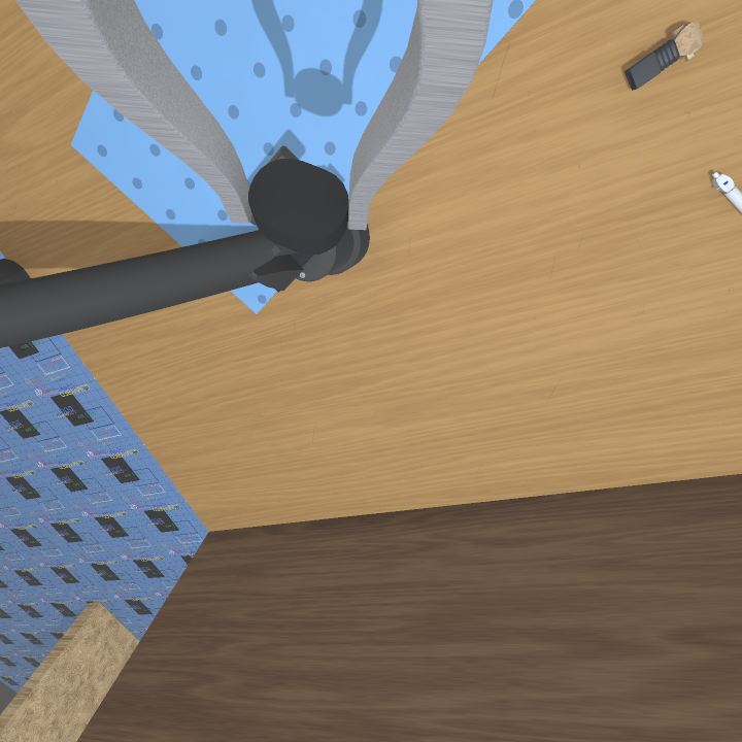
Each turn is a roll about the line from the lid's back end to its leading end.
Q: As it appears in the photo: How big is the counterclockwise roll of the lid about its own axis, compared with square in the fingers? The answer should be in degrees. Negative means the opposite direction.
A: -20
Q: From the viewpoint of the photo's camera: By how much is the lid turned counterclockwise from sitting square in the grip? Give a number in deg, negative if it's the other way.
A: -20
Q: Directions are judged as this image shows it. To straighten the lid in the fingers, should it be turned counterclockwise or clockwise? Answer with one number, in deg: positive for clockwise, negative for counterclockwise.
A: -20
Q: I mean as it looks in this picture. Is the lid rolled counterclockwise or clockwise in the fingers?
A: Clockwise
